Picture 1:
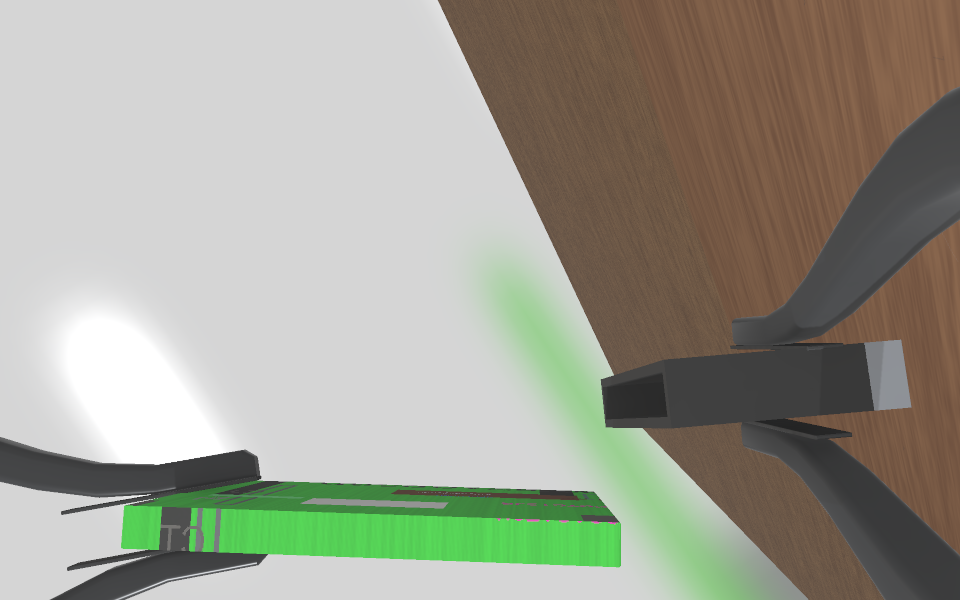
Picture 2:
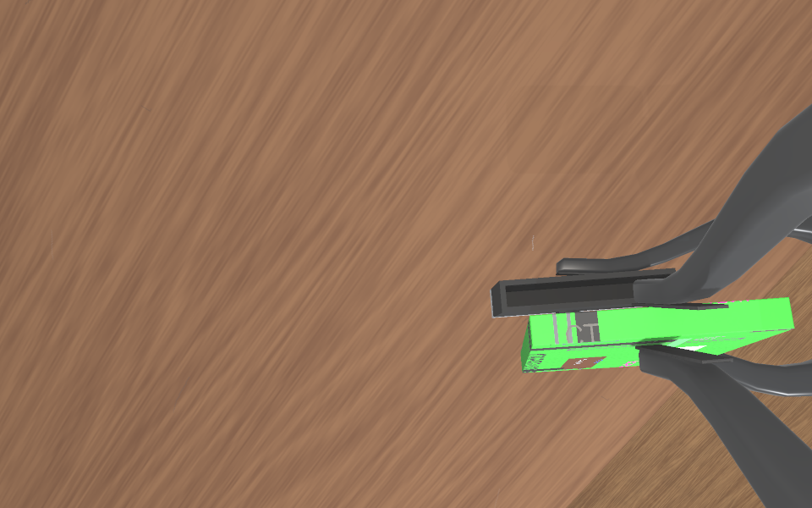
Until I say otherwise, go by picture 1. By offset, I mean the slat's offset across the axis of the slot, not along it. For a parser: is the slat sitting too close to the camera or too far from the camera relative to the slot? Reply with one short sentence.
It is too close to the camera.
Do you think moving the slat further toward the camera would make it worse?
Yes
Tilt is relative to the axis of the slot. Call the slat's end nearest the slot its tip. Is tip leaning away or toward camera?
toward
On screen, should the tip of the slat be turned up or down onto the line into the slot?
up
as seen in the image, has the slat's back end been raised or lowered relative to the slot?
it's been raised.
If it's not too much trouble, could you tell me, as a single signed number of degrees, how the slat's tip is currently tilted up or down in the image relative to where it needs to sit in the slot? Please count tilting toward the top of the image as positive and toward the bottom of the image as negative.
-7°
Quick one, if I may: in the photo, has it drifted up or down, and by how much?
Down, 22.1 mm
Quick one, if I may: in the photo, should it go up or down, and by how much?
Up, 22.1 mm
